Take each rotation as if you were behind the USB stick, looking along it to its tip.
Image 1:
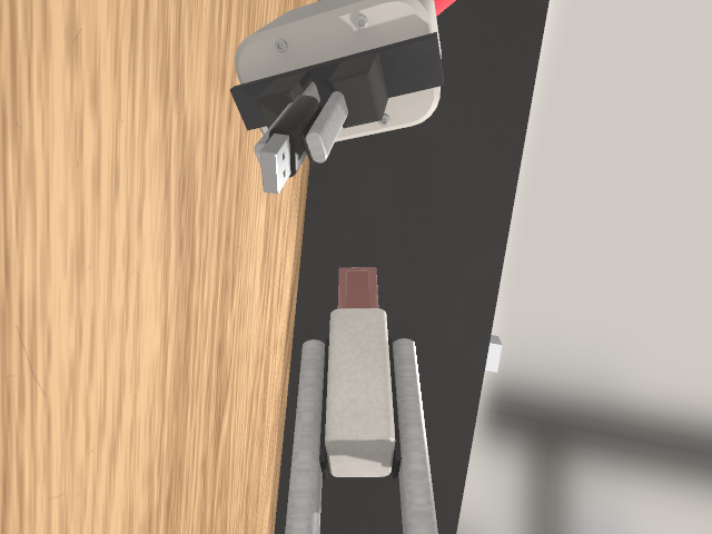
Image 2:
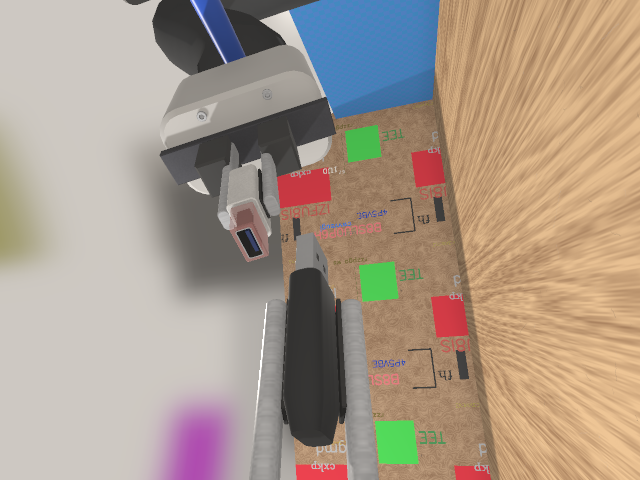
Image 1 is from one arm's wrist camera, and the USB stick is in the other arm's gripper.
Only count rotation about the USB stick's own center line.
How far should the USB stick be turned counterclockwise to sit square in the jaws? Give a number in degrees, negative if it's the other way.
-19.4
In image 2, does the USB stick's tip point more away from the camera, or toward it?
Away
